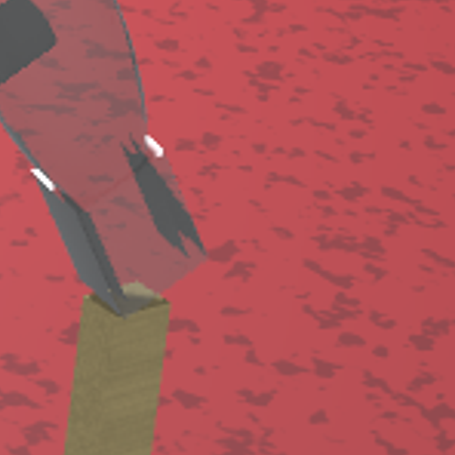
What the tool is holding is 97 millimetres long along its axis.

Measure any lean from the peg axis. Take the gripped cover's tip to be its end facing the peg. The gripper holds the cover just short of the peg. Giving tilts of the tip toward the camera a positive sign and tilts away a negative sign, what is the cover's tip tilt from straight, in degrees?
-23°
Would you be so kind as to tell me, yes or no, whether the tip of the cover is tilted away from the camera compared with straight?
Yes
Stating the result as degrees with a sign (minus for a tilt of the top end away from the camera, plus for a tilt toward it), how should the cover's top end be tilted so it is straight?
-23°
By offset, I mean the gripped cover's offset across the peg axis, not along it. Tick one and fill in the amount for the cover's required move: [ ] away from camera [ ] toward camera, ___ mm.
Toward camera, 1.5 mm
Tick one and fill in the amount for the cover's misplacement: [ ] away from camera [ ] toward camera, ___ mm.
Away from camera, 1.5 mm
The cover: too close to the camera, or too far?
Too far
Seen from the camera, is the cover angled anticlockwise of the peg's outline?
No
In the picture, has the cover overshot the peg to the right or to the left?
It has overshot to the right.
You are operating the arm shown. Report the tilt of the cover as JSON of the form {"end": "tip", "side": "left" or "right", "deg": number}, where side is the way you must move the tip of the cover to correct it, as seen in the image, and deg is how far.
{"end": "tip", "side": "left", "deg": 21}
